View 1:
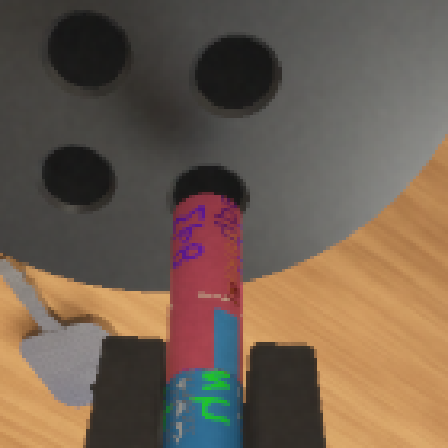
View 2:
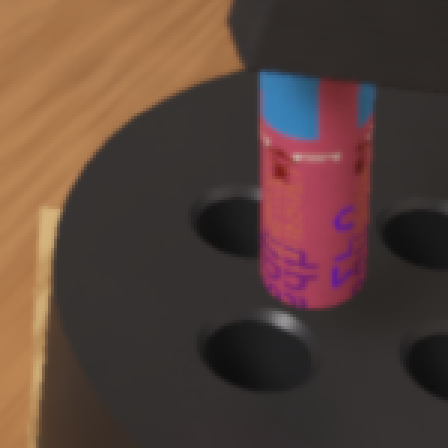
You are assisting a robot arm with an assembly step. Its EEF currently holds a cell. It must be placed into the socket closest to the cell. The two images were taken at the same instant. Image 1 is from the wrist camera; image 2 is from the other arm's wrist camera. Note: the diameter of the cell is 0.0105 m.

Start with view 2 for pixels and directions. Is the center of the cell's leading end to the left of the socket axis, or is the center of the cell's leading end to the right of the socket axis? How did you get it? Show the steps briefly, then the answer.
Tip at (313,275), socket at (259,348)
Gap along the axis ≈ 10.1 mm
Pushed straight in, it lands at (297,347)
Its miss has a component of 36.7 px to the right
Scale that way ≈ 9.45 px/mm
Offset = 36.7 / 9.45 = 3.9 mm
So: right

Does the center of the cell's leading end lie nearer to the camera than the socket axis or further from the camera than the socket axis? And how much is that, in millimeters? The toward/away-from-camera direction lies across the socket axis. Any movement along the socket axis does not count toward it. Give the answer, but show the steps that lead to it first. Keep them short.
View 2: tip at (313,275), socket at (259,348)
View 1: tip at (207,216), socket at (207,199)
Let g be the gap along the axis, d the offset away from view 2's camera, and s the offset to the right in view 2
s ≈ 3.9 mm
In view 2 it looks 8.5 mm out along the axis: 0.74 g + 0.67 d - 0.01 s = 8.5
In view 1 it looks 0.0 mm across the axis (right is positive): -0.93 d + 0.37 s = 0.0
Solving: g = 10.1 mm, d = 1.6 mm
So: 1.6 mm further

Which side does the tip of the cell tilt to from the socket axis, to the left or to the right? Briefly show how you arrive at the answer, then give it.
Tip at (313,275)
20 mm back along its center line: (316,119)
If it were straight, that would be at (349,115)
The difference has a component of 31.9 px to the left
At about 10.7 px/mm, that's 31.9 / 10.7 = 3.0 mm
Its tail end leans asin(3.0 / 20) = 9° that way, so its tip points to the right
So: right

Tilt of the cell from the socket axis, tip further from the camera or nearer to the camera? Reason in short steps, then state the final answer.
If it were straight, the cell would be seen about 51° from end-on
It's seen about 48° from end-on
Its tail end leans 51 - 48 = 3° nearer to the camera, so its tip points further from the camera
So: further
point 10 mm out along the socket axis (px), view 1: (206,237)
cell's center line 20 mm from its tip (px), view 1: (205,321)
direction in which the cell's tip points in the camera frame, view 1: [0.06, -0.84, 0.53]
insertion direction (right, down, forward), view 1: [0.07, -0.75, 0.66]
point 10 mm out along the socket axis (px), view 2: (273,277)
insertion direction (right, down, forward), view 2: [-0.05, 0.72, 0.69]
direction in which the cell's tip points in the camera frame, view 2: [0.11, 0.70, 0.70]
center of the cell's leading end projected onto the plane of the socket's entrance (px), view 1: (208,177)
